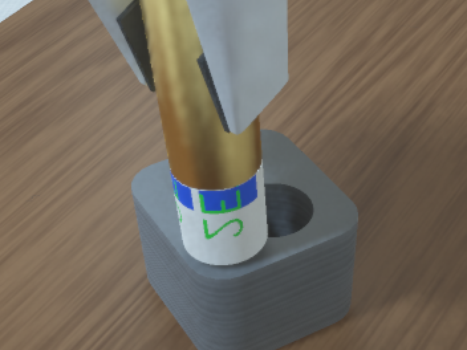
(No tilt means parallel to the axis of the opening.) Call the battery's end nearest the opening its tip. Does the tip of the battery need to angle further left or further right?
Further left
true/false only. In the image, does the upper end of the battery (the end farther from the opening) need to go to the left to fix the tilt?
false
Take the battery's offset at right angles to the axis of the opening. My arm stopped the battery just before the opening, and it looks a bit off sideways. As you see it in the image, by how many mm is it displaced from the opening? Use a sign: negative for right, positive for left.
+12.0 mm
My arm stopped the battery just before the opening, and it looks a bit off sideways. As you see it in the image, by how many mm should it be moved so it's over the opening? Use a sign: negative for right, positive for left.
-12.0 mm
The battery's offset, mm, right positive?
-12.0 mm
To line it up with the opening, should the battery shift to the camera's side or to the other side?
the other side
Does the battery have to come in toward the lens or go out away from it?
out
